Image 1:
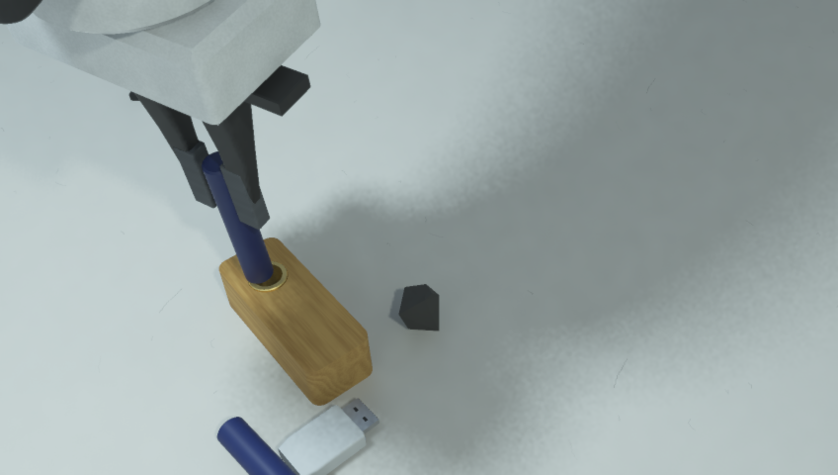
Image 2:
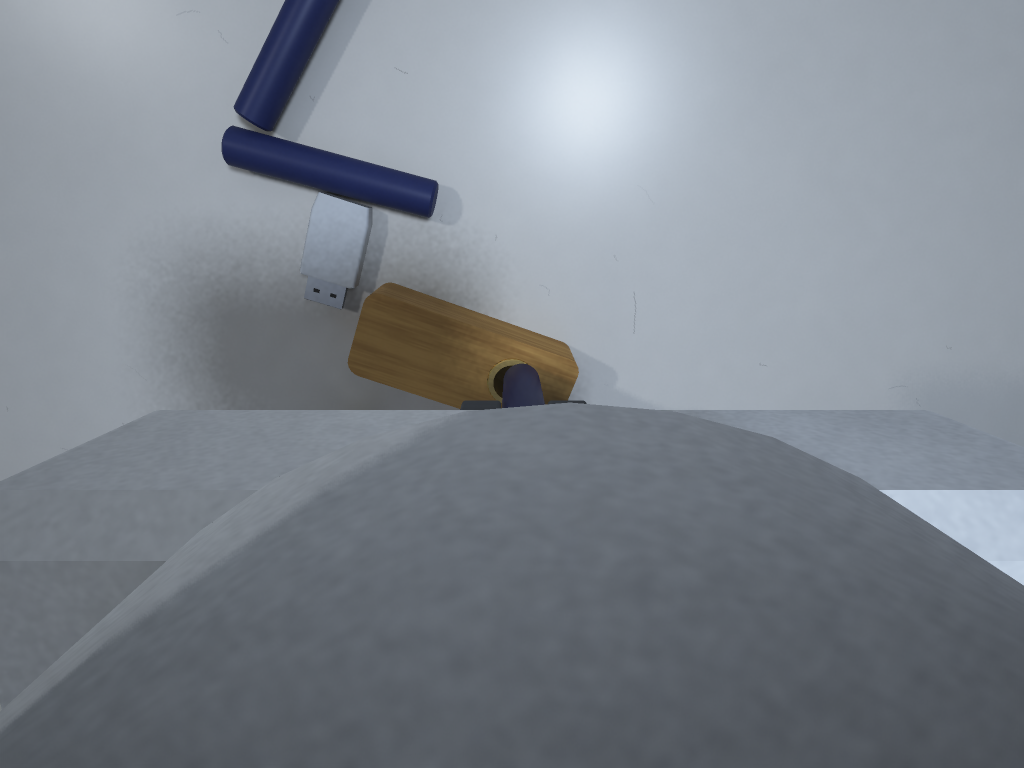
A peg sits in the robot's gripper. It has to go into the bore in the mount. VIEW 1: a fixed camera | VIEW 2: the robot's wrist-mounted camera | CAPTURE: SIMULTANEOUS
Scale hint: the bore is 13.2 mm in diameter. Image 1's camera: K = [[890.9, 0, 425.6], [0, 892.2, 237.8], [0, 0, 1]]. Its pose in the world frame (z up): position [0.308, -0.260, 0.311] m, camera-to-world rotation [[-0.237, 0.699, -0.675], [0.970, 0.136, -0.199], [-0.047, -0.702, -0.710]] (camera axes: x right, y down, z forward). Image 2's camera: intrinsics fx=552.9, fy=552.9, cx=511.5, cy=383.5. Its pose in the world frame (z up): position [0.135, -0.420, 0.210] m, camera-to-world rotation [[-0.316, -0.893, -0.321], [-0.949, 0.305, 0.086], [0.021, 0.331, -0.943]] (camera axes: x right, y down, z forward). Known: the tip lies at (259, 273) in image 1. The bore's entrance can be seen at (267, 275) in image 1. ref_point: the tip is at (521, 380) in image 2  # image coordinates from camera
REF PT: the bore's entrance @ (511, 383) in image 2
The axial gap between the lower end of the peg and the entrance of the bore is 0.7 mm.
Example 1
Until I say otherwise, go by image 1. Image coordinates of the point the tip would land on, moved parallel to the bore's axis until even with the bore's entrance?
(259, 274)

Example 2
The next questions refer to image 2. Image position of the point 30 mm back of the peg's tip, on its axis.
(523, 403)

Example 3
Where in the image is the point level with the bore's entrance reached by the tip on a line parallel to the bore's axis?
(521, 380)

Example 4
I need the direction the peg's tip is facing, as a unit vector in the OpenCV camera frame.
[0.00, -0.24, 0.97]

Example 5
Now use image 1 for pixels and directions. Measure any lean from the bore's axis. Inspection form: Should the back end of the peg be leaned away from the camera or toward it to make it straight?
The back end should be leaned 5° away from the camera.

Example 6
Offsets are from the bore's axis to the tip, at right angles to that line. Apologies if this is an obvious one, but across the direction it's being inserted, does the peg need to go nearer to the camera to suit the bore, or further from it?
nearer

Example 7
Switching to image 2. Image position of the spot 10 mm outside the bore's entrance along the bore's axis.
(512, 393)

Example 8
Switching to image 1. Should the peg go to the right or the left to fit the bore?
It should go to the right.

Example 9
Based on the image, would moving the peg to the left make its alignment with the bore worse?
Yes

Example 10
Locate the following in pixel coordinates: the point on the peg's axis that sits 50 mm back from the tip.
(231, 197)

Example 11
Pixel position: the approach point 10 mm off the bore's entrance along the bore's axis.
(263, 259)

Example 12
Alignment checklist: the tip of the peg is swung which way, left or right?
right

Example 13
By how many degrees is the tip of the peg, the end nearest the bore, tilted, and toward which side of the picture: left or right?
3° to the right

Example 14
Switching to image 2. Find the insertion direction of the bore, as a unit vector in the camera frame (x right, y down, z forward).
[-0.02, -0.33, 0.94]

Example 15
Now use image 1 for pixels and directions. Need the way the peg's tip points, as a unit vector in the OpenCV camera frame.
[0.08, 0.63, 0.77]
